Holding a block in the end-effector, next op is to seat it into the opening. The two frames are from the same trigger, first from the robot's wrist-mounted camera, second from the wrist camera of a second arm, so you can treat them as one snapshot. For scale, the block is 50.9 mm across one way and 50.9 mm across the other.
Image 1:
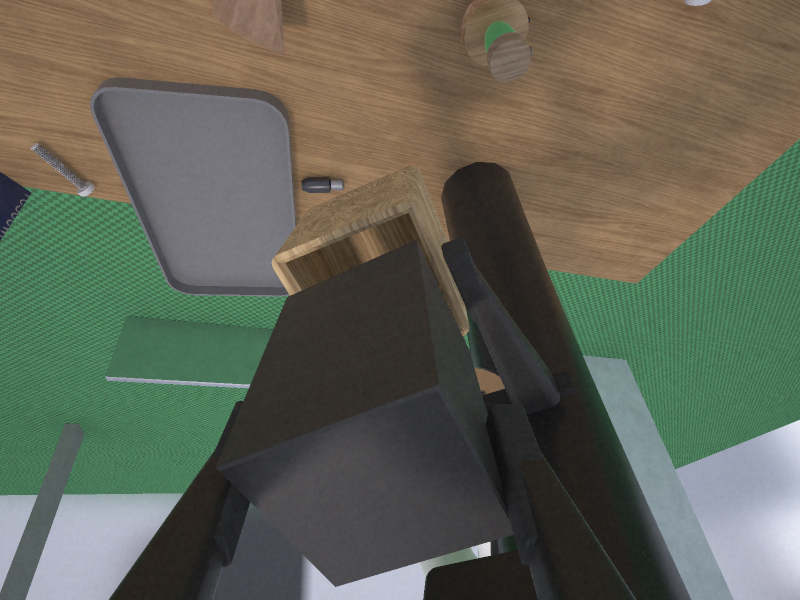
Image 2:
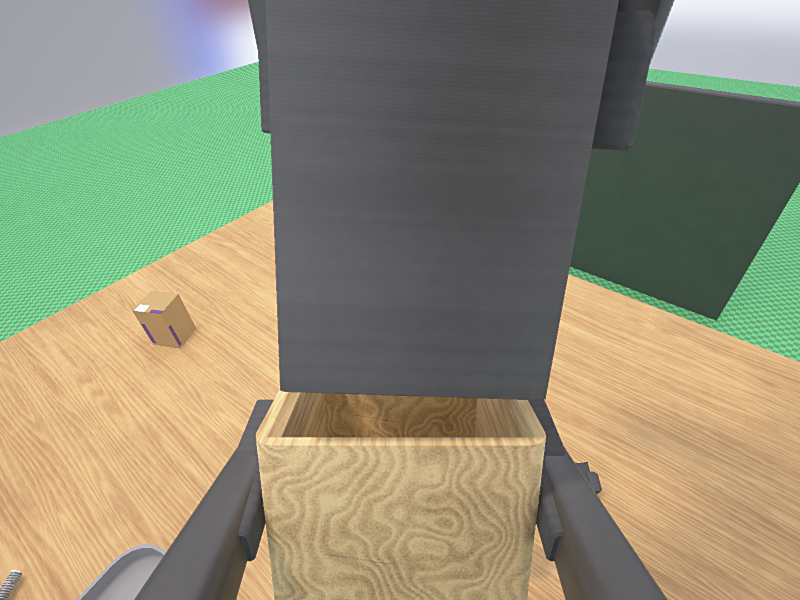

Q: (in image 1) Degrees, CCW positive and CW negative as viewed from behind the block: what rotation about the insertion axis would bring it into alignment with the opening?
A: -2°
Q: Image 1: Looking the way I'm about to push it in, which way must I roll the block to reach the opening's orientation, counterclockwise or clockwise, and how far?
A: Clockwise, 2°.
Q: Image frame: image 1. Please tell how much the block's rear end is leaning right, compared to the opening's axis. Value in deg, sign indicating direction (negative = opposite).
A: 3
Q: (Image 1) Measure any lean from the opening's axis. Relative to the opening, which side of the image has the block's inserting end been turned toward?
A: Left
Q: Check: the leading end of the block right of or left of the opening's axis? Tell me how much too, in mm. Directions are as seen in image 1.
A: 5 mm right
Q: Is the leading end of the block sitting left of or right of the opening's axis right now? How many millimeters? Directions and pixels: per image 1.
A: 5 mm right
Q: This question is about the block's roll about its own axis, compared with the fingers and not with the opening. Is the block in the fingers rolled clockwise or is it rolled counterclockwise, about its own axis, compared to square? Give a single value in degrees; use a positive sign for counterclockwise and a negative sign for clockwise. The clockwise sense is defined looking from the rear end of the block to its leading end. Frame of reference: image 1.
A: 27
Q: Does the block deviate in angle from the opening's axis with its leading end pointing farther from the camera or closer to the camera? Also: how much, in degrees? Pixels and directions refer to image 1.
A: 1° farther
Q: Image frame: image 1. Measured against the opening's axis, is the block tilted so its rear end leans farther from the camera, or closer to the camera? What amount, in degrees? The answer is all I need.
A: 1° closer
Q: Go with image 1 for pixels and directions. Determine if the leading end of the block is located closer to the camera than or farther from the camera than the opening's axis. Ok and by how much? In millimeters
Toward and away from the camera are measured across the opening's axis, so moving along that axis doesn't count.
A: 4 mm farther
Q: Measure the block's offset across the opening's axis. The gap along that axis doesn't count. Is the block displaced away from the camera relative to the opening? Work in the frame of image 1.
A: Yes
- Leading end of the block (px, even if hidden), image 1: (382, 323)
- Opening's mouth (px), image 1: (373, 297)
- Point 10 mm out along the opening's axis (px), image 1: (371, 310)
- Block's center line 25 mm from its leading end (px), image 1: (381, 365)
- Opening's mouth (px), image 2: (400, 375)
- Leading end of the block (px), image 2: (408, 343)
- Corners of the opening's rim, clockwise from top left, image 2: (321, 338), (480, 338), (522, 432), (278, 432)
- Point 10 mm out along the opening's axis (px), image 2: (400, 340)
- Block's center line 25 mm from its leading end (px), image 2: (415, 243)
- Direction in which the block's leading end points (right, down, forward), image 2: [-0.05, 0.95, 0.32]
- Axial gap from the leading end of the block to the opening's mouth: 12 mm
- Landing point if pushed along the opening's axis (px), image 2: (408, 386)
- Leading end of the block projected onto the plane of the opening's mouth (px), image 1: (384, 307)
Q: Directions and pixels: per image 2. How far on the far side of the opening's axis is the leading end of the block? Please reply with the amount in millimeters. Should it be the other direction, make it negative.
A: -6
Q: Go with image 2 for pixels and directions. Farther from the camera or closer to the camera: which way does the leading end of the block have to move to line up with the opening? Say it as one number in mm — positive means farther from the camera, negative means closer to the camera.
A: 6
